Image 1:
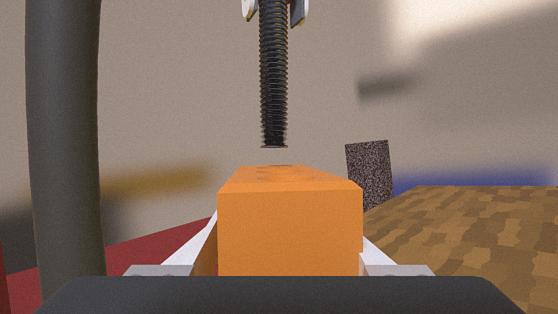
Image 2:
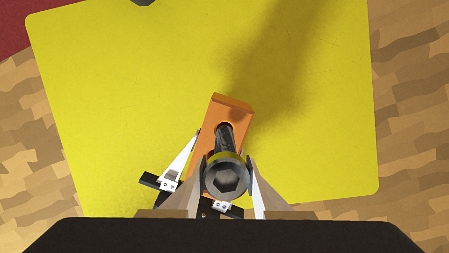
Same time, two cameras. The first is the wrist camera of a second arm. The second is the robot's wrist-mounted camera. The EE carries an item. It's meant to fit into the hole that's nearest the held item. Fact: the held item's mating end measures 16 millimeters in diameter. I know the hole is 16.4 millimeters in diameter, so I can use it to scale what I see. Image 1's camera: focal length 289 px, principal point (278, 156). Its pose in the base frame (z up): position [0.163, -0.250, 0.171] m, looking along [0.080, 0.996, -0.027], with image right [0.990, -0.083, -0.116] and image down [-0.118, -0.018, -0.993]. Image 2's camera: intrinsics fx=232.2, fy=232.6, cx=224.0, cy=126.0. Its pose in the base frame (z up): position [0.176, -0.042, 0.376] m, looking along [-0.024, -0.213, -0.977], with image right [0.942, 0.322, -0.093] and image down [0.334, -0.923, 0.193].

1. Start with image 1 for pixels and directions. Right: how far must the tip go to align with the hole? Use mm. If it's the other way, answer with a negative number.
0.0
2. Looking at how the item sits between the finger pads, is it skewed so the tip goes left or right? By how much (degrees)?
1° left
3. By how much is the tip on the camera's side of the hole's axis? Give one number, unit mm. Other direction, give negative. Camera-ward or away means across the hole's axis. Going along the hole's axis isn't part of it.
-0.1
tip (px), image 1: (274, 148)
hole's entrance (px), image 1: (274, 167)
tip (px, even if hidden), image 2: (224, 133)
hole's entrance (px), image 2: (224, 130)
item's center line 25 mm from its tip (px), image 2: (224, 141)
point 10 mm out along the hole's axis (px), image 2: (224, 133)
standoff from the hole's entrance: 10.6 mm
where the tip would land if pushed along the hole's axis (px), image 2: (224, 130)
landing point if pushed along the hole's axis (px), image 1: (274, 167)
